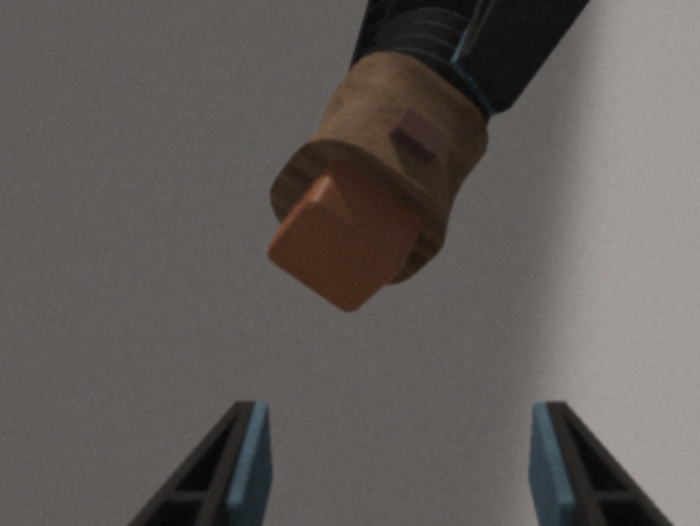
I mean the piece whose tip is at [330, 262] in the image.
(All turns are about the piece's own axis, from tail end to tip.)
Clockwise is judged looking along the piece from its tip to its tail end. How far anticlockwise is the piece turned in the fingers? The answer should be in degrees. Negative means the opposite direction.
+17

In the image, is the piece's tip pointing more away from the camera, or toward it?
Toward

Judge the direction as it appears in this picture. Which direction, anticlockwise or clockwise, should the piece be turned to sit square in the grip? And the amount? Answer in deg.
17° clockwise

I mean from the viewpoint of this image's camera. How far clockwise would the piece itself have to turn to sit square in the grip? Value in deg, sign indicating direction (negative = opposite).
+17

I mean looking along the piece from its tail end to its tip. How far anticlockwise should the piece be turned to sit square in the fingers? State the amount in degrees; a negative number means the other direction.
+17
